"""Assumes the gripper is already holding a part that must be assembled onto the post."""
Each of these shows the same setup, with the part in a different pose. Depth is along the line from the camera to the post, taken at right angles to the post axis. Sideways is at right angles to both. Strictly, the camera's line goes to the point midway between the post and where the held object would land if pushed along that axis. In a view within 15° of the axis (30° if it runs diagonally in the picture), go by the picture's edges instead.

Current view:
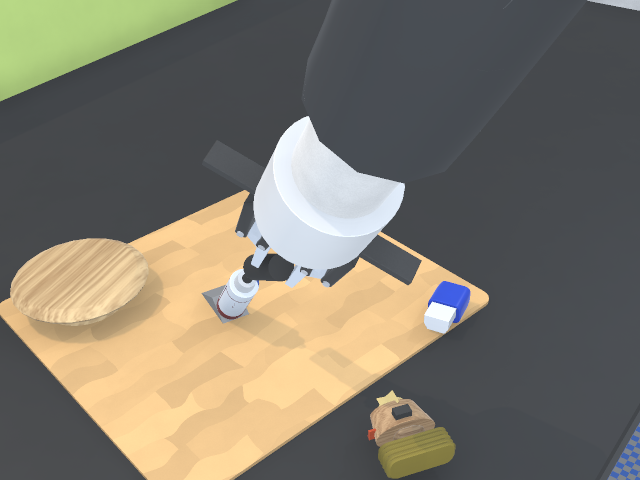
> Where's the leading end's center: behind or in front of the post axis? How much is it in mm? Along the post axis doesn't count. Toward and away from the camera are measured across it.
behind, 2 mm

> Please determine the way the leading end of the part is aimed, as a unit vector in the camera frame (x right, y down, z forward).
[-0.44, 0.03, 0.90]

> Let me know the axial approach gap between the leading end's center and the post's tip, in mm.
14 mm

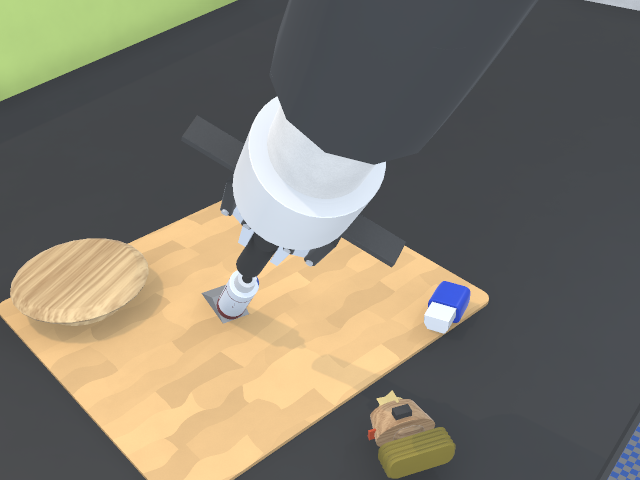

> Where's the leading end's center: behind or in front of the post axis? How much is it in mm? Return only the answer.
in front, 4 mm

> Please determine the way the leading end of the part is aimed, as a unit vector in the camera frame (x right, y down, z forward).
[-0.33, 0.40, 0.85]

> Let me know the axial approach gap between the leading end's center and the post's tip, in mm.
24 mm

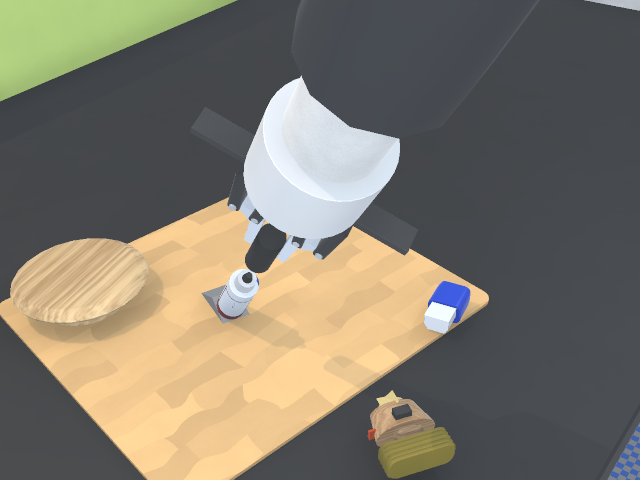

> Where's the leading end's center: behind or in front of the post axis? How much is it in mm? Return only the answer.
0 mm

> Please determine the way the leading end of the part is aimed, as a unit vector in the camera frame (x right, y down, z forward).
[-0.27, 0.36, 0.89]

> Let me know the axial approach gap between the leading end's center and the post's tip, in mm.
30 mm

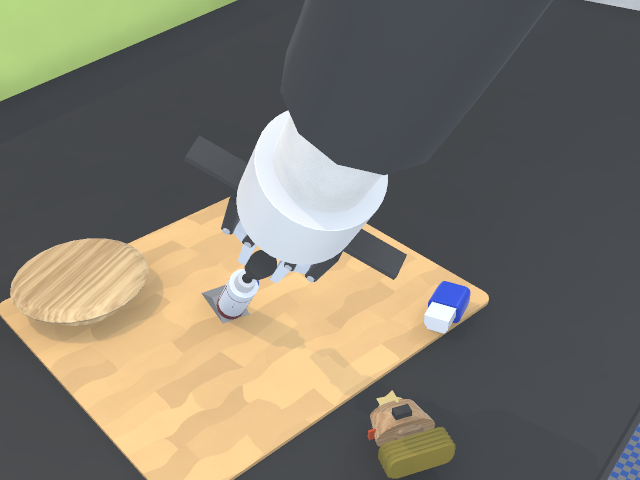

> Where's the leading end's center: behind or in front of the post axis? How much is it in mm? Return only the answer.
behind, 2 mm

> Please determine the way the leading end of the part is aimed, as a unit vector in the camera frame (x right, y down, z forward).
[-0.15, 0.08, 0.99]

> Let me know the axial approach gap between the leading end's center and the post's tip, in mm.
15 mm

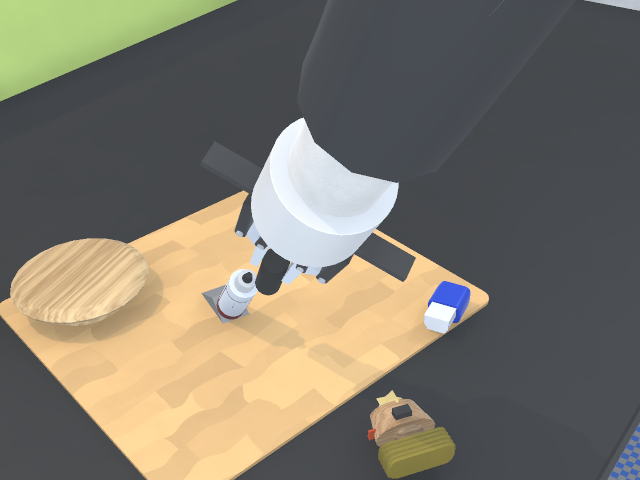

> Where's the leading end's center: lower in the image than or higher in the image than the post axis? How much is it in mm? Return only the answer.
lower, 6 mm

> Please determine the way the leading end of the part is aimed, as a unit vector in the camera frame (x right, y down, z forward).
[-0.18, 0.39, 0.90]

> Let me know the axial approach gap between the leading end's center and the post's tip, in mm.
2 mm

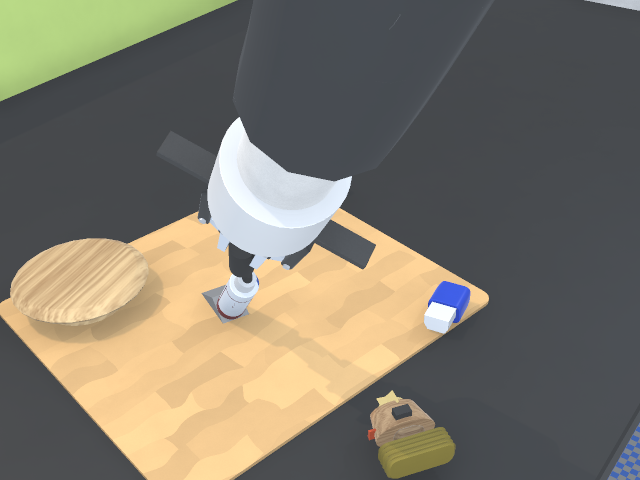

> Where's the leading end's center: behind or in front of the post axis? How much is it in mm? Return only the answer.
behind, 3 mm

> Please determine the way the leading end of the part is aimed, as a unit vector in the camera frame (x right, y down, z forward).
[-0.10, 0.31, 0.94]

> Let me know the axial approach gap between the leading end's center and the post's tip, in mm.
2 mm
